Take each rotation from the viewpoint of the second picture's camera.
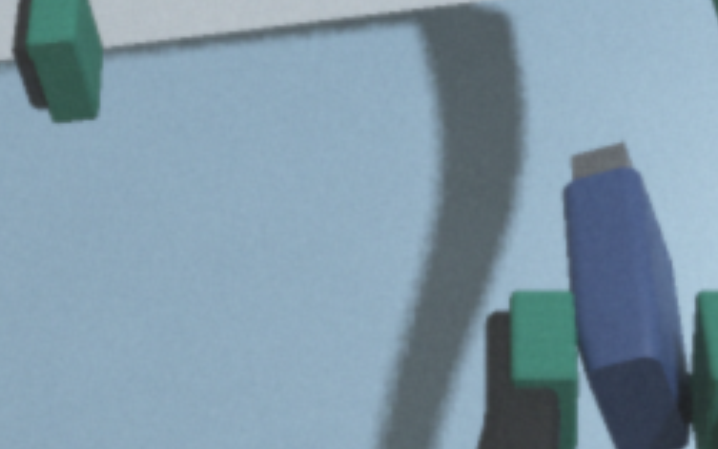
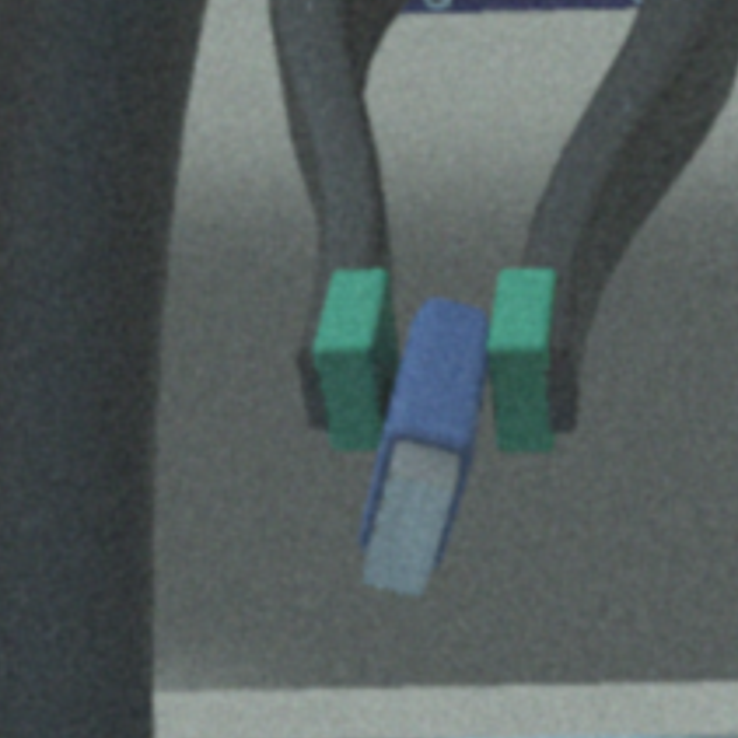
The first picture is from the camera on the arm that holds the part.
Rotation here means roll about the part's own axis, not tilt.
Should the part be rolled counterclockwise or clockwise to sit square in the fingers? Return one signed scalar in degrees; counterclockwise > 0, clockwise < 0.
18
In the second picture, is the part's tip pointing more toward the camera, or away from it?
Toward
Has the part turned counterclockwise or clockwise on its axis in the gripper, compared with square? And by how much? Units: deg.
Clockwise, 18°
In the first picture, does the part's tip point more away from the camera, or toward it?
Away
